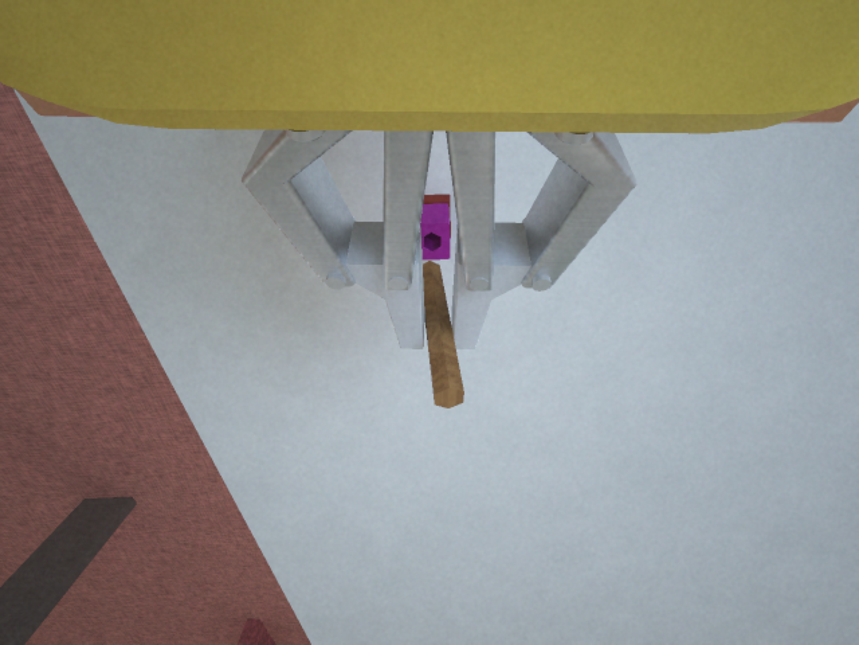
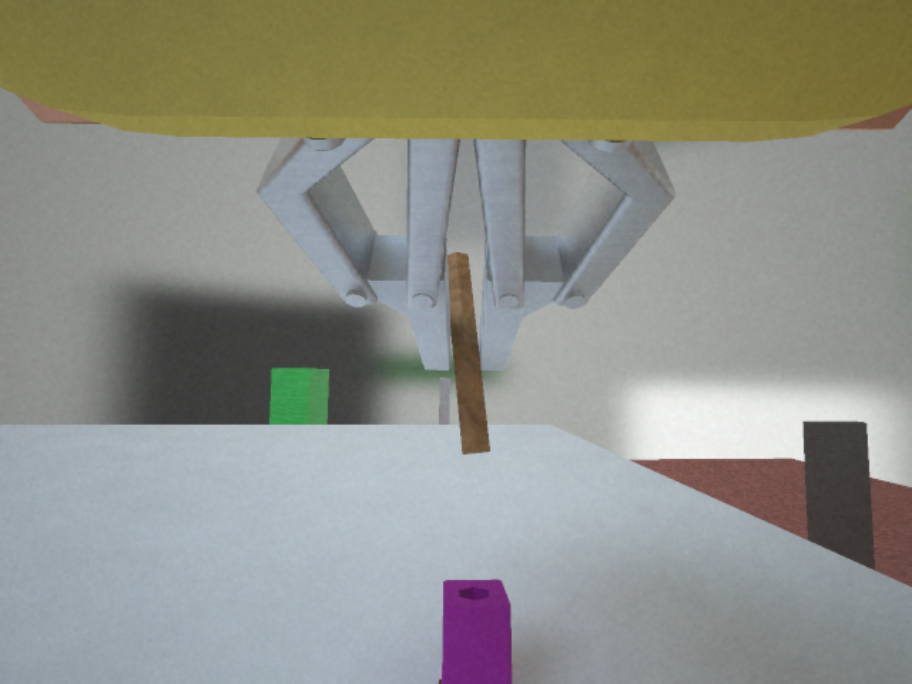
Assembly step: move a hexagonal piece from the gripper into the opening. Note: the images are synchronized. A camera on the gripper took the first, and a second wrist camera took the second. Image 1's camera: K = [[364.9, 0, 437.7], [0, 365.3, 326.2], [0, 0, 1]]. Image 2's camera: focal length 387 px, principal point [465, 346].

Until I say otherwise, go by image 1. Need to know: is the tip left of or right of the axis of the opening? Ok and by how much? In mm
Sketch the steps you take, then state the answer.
Tip at [429, 270], opening at [432, 242]
Gap along the axis ≈ 38.6 mm
Pushed straight in, it lands at [431, 231]
Its miss has a component of 1.1 px left
Scale that way ≈ 2.03 px/mm
Offset = 1.1 / 2.03 = 0.5 mm
So: left, 0.5 mm
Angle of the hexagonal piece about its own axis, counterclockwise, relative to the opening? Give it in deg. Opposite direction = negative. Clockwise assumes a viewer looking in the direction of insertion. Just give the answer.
-3
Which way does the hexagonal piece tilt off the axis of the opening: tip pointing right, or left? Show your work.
Tip at [429, 270]
50 mm back along its center line: [443, 361]
If it were straight, that would be at [426, 354]
The difference has a component of 17.4 px right
At about 3.34 px/mm, that's 17.4 / 3.34 = 5.2 mm
Its rear end leans asin(5.2 / 50) = 6° that way, so its tip points left
So: left
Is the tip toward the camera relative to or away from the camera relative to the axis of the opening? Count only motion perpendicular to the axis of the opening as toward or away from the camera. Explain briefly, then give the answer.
Image 1: tip at [429, 270], opening at [432, 242]
Image 2: tip at [476, 453], opening at [474, 592]
Let g be the gap along the axis, d the offset away from image 1's camera, and s the offset to the right in image 1
s ≈ -0.6 mm
In image 1 it looks 11.0 mm out along the axis: 0.42 g + 0.91 d = 11.0
In image 2 it looks 34.3 mm out along the axis: 0.94 g + 0.34 d = 34.3
Solving: g = 38.6 mm, d = -5.7 mm
So: toward
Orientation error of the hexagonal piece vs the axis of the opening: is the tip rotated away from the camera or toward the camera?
toward
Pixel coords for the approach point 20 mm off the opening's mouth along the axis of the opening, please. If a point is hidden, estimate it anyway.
[431, 261]
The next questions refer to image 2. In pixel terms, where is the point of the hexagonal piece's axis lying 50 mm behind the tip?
[460, 296]
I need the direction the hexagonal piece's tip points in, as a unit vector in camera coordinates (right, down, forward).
[0.10, 0.95, -0.28]
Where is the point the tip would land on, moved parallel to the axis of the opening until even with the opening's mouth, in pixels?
[476, 601]
